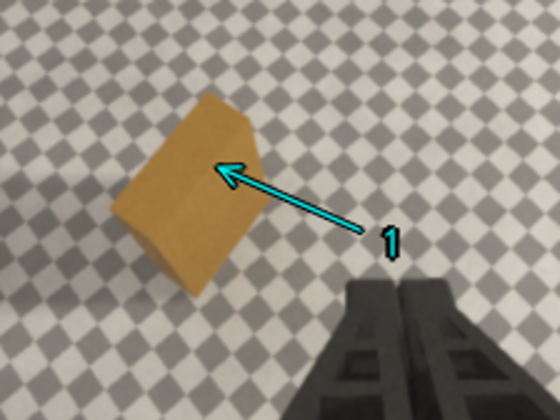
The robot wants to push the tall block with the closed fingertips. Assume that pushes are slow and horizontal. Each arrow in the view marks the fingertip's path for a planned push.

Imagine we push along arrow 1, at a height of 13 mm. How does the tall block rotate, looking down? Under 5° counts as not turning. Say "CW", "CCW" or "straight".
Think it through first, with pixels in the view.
The push goes from (360, 230) to (219, 167).
In the view, it goes mostly left.
The center of mass is at (201, 203). Projected to the push's height, it's at (213, 227).
The push's line passes above the center of mass.
Pushing left, above the center of mass, turns it counterclockwise.
Answer: CCW
